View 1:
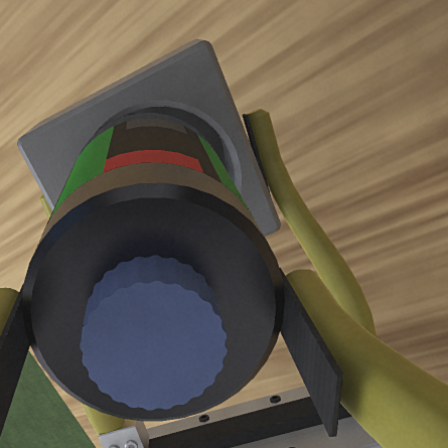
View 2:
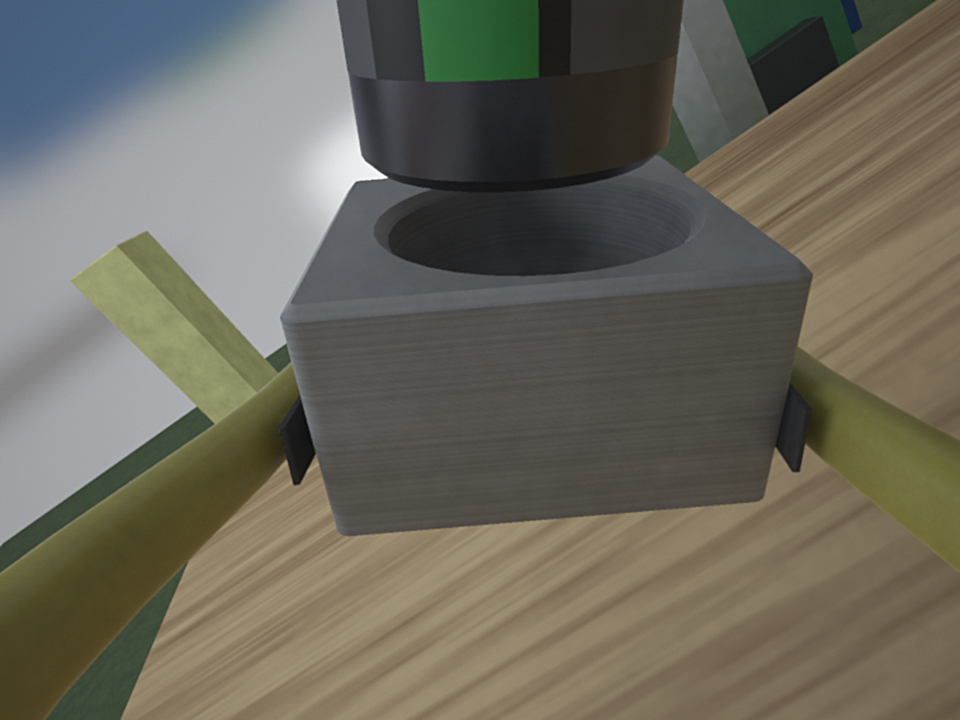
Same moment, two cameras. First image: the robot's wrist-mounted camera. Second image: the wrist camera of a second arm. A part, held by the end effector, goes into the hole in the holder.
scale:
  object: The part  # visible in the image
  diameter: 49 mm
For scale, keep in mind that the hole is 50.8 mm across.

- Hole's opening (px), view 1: [158, 187]
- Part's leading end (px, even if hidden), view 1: [146, 192]
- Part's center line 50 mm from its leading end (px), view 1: [148, 242]
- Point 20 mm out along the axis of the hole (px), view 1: [158, 202]
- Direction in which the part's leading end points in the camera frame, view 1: [0.05, -0.45, 0.89]
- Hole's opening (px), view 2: [535, 212]
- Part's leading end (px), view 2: [512, 151]
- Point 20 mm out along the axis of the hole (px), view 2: [532, 83]
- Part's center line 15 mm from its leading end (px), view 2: [509, 49]
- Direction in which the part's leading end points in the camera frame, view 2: [0.06, 0.85, 0.52]
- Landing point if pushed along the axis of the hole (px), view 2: [515, 209]
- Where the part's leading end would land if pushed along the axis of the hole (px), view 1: [146, 185]
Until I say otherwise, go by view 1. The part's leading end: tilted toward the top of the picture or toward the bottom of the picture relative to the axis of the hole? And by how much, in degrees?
Up, 1 deg
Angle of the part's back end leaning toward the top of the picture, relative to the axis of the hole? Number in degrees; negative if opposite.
-1
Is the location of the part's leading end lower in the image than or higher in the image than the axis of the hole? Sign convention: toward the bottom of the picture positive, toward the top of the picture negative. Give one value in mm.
-0.5
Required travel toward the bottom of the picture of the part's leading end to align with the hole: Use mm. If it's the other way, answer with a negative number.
0.5
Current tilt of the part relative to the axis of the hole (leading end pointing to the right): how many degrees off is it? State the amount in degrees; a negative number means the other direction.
-1
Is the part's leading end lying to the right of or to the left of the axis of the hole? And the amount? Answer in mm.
Left, 3.9 mm
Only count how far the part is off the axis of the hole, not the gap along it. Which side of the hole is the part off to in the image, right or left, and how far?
Left, 3.9 mm
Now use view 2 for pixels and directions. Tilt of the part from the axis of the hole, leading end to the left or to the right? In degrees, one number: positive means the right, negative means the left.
-1
